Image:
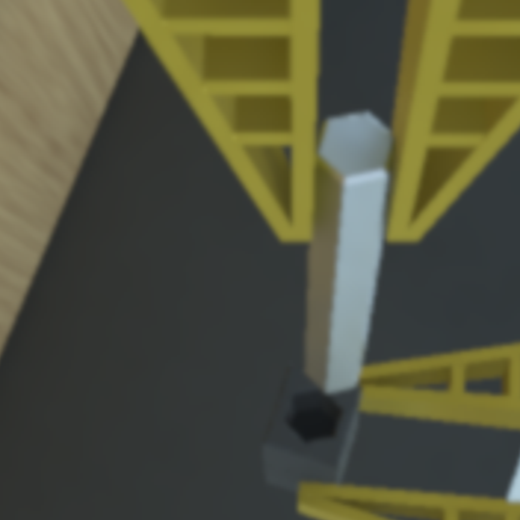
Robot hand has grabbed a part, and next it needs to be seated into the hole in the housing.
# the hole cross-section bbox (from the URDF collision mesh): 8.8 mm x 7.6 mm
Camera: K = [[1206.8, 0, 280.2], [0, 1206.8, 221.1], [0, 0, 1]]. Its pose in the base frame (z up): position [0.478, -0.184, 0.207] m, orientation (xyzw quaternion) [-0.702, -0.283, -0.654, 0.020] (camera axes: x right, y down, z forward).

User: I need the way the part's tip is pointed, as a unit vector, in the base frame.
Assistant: [1.00, -0.02, 0.03]
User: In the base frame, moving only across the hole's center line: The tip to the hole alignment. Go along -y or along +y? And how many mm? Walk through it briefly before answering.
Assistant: Move right ≈ -2.5 mm, along [-0.03, 0.30, 0.95]
Move to the far side ≈ -3.0 mm, along [0.01, 0.95, -0.30]
y: -2.5 × 0.3 + -3.0 × 0.95 = -3.6 mm
=> -y, 3.6 mm
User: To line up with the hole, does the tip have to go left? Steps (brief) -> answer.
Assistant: Tip at (333, 367), hole at (313, 414)
Gap along the axis ≈ 13.3 mm
Pushed straight in, it lands at (331, 396)
Its miss has a component of 17.0 px right
Scale that way ≈ 6.72 px/mm
Offset = 17.0 / 6.72 = 2.5 mm
=> yes
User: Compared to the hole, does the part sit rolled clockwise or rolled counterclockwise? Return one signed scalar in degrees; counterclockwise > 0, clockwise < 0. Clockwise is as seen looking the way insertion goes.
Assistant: 2
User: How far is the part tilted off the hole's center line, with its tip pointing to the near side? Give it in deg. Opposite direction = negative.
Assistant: 1
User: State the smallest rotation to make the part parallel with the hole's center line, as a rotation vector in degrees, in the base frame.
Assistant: [0, 0, 1]
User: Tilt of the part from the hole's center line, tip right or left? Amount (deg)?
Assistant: 0°
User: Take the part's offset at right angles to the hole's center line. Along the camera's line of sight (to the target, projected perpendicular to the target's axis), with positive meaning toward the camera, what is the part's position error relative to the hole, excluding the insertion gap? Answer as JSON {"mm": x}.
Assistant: {"mm": -3.0}
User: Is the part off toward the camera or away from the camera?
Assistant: away from the camera
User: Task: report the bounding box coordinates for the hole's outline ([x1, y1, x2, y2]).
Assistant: [285, 388, 340, 441]
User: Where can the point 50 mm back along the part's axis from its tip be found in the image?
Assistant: (350, 201)
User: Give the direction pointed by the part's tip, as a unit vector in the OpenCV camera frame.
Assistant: [0.01, 0.45, 0.89]
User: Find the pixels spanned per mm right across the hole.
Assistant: 6.7
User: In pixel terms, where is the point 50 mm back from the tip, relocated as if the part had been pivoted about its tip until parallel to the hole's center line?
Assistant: (347, 207)
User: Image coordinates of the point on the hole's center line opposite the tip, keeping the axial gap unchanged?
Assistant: (314, 386)
